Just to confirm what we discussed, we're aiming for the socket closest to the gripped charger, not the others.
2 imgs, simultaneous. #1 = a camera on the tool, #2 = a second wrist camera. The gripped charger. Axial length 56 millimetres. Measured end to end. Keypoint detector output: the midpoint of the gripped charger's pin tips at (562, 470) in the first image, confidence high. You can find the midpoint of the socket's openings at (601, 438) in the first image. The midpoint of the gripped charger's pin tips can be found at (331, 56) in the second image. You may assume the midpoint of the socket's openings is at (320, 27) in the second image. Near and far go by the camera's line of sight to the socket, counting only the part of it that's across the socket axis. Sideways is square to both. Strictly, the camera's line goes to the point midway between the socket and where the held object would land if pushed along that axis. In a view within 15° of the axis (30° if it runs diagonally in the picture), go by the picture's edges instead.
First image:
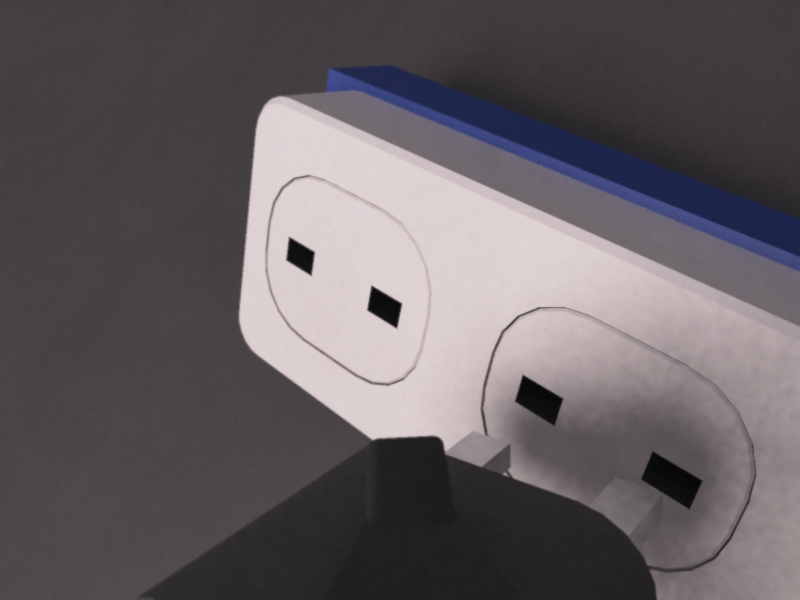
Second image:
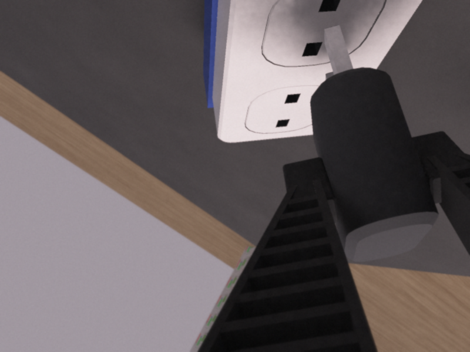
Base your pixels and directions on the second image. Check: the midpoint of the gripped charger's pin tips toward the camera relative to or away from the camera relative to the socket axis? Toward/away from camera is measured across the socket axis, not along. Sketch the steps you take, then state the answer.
The second image: tip at (331, 56), socket at (320, 27)
The first image: tip at (562, 470), socket at (601, 438)
Let g be the gap along the axis, d the offset away from the second image's camera, and s the offset to the right in the second image
s ≈ 1.1 mm
In the second image it looks 8.5 mm out along the axis: 0.84 g + 0.55 d = 8.5
In the first image it looks 0.3 mm across the axis (down is positive): -0.67 d + 0.74 s = 0.3
Solving: g = 9.6 mm, d = 0.8 mm
=> away

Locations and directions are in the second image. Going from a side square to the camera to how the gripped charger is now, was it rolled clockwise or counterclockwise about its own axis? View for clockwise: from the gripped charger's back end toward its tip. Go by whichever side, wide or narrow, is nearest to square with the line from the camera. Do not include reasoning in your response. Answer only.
clockwise

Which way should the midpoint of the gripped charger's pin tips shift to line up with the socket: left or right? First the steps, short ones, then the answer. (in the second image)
Tip at (331, 56), socket at (320, 27)
Gap along the axis ≈ 9.6 mm
Pushed straight in, it lands at (324, 28)
Its miss has a component of 4.0 px right
Scale that way ≈ 3.52 px/mm
Offset = 4.0 / 3.52 = 1.1 mm
=> left

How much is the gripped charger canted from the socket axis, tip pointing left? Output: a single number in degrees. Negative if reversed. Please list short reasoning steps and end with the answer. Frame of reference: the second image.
Tip at (331, 56)
50 mm back along its center line: (381, 221)
If it were straight, that would be at (370, 225)
The difference has a component of 11.1 px right
At about 4.12 px/mm, that's 11.1 / 4.12 = 2.7 mm
Its back end leans asin(2.7 / 50) = 3° that way, so its tip points left
=> 3

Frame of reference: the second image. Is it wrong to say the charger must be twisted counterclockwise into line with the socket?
Yes

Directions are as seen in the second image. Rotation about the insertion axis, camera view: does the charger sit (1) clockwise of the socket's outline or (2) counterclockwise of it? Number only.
2

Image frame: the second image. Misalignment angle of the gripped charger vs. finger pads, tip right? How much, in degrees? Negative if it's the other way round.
-1

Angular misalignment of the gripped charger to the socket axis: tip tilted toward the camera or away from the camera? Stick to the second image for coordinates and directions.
away
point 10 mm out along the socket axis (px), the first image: (565, 465)
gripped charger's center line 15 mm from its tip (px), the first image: (504, 526)
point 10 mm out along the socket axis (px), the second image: (327, 57)
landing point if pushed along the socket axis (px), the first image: (596, 444)
